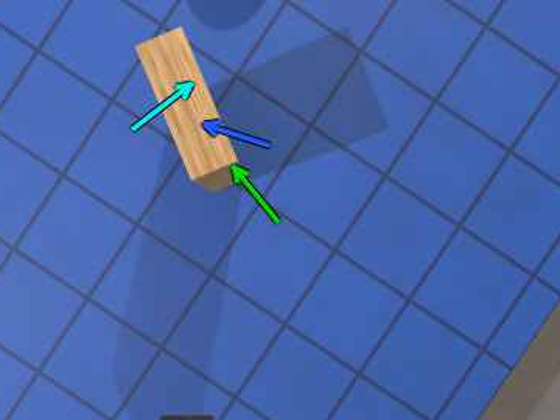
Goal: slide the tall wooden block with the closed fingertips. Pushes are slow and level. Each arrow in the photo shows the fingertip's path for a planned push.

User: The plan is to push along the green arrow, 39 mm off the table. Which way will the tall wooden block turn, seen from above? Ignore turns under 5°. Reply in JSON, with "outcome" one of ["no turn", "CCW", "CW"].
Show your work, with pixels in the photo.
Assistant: The push goes from [277, 221] to [234, 167].
In the photo, it goes mostly up.
The center of mass is at [200, 125]. Projected to the push's height, it's at [203, 131].
The push's line passes through the center of mass.
Pushing up, through the center of mass, slides it with almost no turn.
Answer: {"outcome": "no turn"}
